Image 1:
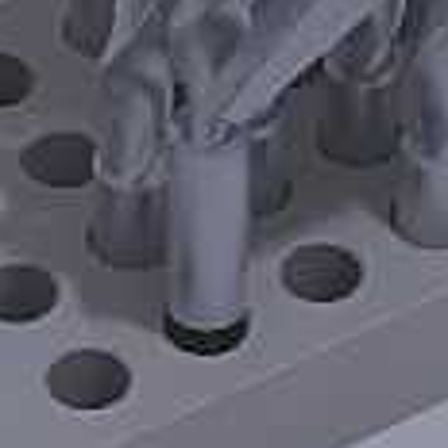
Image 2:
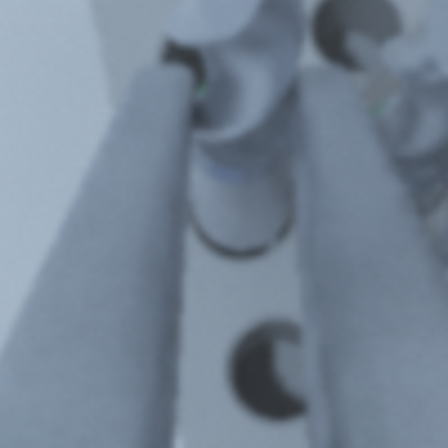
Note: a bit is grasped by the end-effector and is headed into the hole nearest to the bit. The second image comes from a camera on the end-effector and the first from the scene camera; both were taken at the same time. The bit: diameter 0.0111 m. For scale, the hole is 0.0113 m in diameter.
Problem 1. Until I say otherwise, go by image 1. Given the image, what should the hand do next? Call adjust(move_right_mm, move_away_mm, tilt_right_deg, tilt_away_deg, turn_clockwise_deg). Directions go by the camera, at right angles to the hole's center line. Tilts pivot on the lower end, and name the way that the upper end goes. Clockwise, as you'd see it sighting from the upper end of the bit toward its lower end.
adjust(-0.1, 0.0, 0, 0, 0)
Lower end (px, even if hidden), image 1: (206, 306)
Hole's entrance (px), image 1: (205, 321)
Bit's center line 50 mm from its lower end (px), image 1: (210, 45)
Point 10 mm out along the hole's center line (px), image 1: (206, 272)
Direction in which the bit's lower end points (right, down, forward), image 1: [0.02, 0.62, 0.78]
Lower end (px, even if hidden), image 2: (242, 204)
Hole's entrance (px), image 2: (242, 209)
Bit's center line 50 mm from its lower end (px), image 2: (237, 83)
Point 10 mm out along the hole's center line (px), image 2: (242, 191)
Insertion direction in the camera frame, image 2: [0.00, 0.35, 0.94]
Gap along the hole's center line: 3.2 mm
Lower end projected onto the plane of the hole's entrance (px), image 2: (242, 209)
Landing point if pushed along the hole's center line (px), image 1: (206, 321)
